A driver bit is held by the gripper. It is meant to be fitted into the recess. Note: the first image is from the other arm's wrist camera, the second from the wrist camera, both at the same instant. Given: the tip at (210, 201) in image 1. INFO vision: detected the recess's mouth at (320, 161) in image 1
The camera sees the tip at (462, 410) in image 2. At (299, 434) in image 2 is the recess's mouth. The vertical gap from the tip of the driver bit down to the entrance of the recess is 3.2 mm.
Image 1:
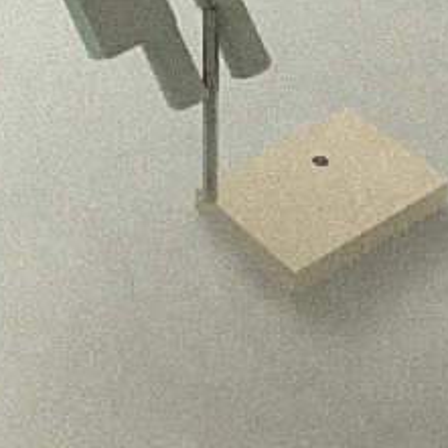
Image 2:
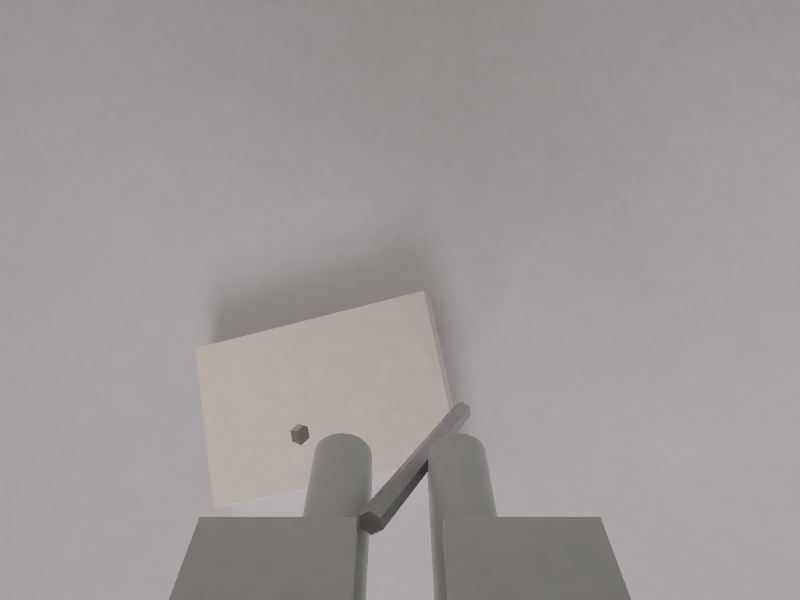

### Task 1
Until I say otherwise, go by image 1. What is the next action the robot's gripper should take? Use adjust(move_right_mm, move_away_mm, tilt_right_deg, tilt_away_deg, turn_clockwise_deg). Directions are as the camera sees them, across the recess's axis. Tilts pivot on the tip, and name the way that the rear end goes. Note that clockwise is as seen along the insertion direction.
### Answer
adjust(24.5, 23.0, 5, -20, -13)
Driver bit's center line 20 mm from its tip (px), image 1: (210, 120)
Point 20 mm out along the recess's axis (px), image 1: (329, 98)
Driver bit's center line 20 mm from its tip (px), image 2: (432, 446)
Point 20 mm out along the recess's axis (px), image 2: (257, 431)
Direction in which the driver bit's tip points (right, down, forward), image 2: [0.33, -0.13, 0.94]
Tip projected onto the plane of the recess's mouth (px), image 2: (464, 411)
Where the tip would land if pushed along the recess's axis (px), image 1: (209, 211)
